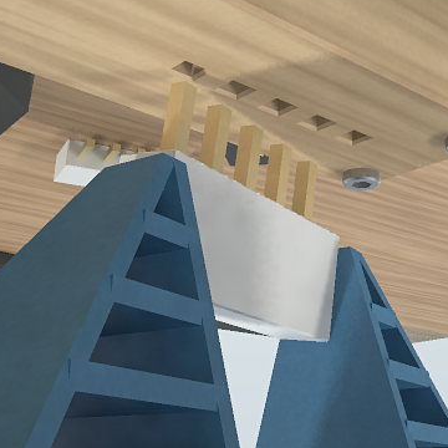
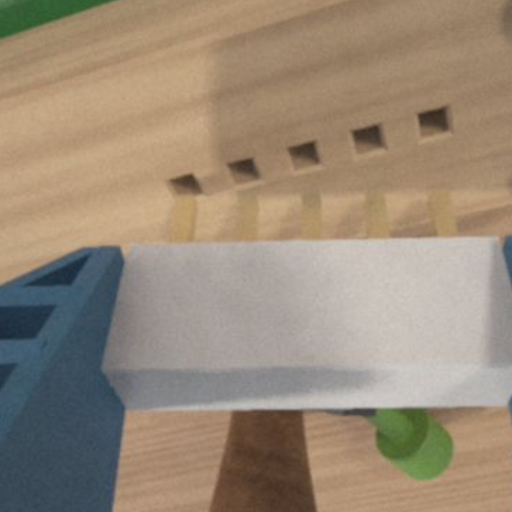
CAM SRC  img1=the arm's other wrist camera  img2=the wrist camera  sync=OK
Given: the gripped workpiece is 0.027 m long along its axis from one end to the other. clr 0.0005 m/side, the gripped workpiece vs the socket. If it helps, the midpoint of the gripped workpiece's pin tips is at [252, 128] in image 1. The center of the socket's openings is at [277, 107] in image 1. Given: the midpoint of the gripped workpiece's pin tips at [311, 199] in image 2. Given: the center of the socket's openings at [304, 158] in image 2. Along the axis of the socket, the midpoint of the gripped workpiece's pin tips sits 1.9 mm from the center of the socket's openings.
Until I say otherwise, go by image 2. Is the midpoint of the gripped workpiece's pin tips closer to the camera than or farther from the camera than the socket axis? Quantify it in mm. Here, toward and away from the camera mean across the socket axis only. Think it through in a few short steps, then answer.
Image 2: leading end at [311, 199], socket at [304, 158]
Image 1: leading end at [252, 128], socket at [277, 107]
Let g be the gap along the axis, d the offset away from image 2's camera, and s the offset to the right in image 2
s ≈ 0.8 mm
In image 2 it looks 5.1 mm out along the axis: 0.55 g + 0.83 d - 0.01 s = 5.1
In image 1 it looks 3.1 mm out along the axis: 0.91 g + 0.22 d + 0.36 s = 3.1
Solving: g = 1.9 mm, d = 4.9 mm
So: 4.9 mm farther
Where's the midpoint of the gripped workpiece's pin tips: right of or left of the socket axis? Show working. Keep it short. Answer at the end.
Leading end at [311, 199], socket at [304, 158]
Gap along the axis ≈ 1.9 mm
Pushed straight in, it lands at [311, 190]
Its miss has a component of 6.5 px right
Scale that way ≈ 7.88 px/mm
Offset = 6.5 / 7.88 = 0.8 mm
So: Right
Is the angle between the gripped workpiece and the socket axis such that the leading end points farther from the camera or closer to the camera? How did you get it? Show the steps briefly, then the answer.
If it were straight, the gripped workpiece would be seen about 37° from end-on
It's seen about 45° from end-on
Its rear end leans 45 - 37 = 8° farther from the camera, so its leading end points closer to the camera
So: Closer
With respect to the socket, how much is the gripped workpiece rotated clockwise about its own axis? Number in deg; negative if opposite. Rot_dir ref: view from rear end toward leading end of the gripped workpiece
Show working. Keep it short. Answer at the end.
Across its leading end, its midline runs from [177, 202] to [447, 196]
Matched to the socket, that would run from [188, 225] to [448, 169]
So it's rolled about 15° clockwise
So: +15
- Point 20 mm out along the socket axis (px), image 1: [276, 243]
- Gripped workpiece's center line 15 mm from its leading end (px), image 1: [238, 228]
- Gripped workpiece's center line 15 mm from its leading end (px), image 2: [313, 294]
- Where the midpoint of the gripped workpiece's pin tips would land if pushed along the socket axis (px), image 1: [252, 116]
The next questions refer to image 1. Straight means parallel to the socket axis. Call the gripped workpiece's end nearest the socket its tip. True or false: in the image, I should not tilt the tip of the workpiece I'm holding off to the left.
False
